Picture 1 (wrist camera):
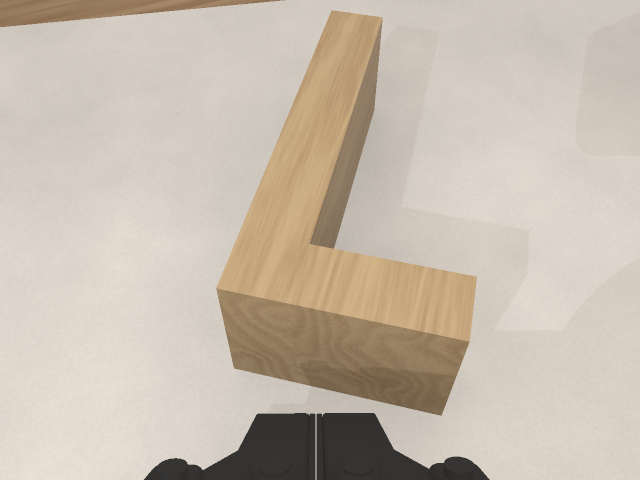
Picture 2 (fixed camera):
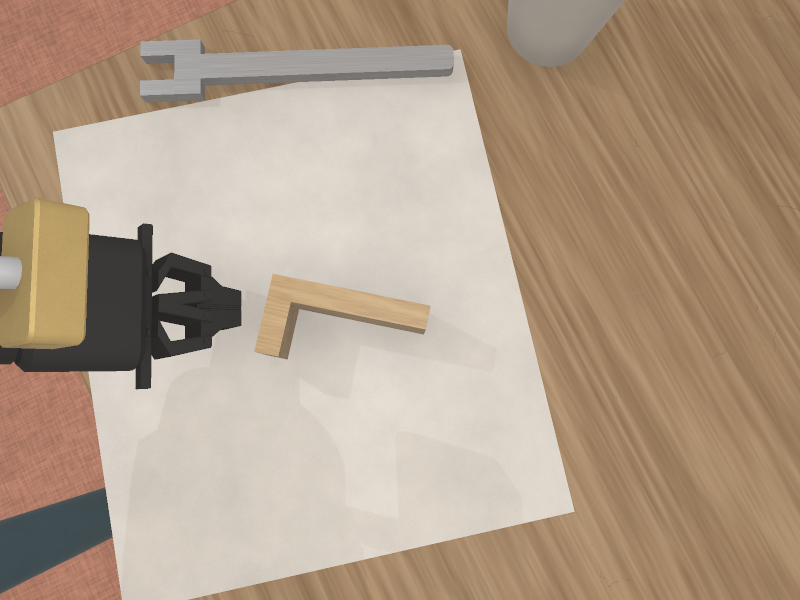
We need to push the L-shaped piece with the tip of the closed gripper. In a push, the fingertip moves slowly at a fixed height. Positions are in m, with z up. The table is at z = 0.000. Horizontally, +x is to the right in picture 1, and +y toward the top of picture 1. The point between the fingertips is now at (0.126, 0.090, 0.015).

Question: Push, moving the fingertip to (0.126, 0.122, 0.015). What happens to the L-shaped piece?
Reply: It slides along with almost no turn.

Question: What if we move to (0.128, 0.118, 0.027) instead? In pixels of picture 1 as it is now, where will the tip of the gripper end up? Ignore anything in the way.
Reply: (330, 314)

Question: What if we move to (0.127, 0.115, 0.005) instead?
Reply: (323, 375)

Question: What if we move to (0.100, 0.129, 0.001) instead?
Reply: (210, 332)
